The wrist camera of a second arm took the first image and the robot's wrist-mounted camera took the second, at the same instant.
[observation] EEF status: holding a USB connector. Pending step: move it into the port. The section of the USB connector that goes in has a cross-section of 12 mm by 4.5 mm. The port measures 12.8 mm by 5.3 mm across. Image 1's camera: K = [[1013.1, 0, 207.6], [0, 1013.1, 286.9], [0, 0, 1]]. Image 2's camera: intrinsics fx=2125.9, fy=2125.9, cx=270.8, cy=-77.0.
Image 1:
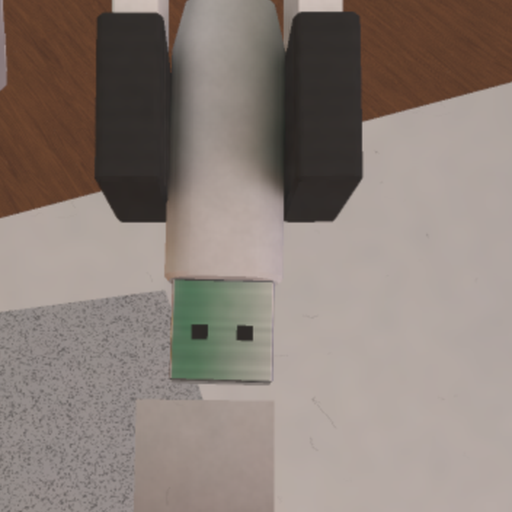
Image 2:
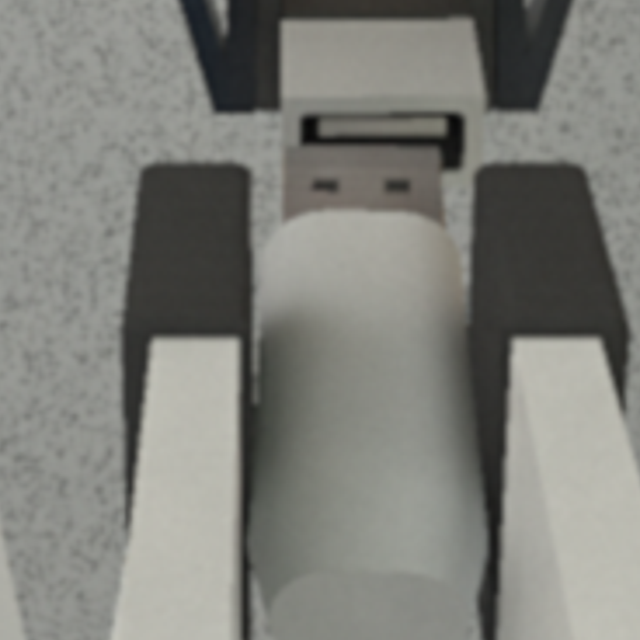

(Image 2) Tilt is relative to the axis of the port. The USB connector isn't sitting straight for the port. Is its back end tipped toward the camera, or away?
Away
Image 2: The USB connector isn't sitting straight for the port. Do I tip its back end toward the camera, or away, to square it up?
Toward
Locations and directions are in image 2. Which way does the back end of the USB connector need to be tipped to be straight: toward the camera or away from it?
The back end needs to be tipped toward the camera.
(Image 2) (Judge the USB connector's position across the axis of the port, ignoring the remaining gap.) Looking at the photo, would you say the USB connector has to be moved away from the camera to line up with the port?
No
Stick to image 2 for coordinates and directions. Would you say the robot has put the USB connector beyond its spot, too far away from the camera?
Yes
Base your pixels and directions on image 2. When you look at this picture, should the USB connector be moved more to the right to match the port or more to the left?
right
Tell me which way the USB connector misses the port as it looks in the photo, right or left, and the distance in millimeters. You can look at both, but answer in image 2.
Left, 1.9 millimeters
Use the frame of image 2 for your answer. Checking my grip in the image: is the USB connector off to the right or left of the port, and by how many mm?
Left, 1.9 mm
